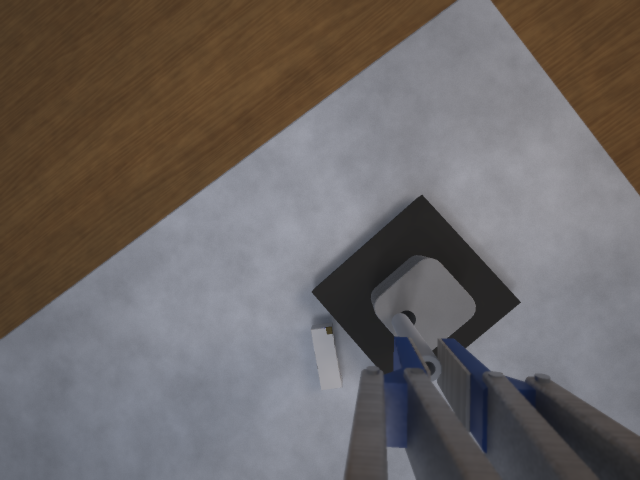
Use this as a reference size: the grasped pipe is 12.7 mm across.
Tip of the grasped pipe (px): (400, 321)
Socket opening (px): (406, 319)
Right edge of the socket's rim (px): (415, 319)
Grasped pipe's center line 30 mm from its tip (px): (407, 333)
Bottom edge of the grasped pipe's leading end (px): (400, 330)
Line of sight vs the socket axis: 16 degrees

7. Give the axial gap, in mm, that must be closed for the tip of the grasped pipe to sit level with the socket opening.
Hard to tell at this size: roughly 0 to 19 mm. A closer look would settle it.
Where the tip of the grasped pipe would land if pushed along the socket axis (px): (399, 319)
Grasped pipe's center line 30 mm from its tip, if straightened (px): (407, 333)
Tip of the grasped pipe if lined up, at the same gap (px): (408, 321)
